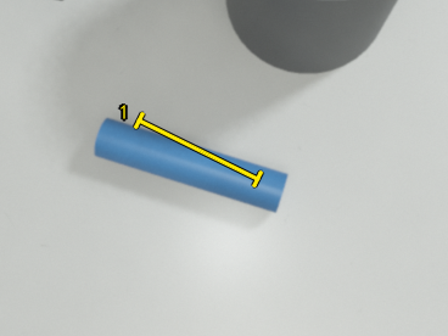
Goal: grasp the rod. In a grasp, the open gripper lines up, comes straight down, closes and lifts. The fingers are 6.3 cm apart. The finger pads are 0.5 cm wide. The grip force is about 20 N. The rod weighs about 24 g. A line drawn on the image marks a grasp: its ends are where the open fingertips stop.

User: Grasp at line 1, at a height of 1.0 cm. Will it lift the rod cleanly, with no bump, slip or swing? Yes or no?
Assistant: No
